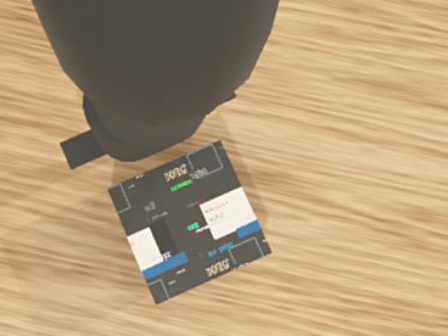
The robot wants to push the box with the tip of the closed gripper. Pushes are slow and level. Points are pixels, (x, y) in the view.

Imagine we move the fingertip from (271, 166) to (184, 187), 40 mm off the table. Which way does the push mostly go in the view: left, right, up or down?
left

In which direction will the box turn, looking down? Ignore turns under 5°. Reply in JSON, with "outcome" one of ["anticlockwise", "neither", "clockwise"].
{"outcome": "anticlockwise"}
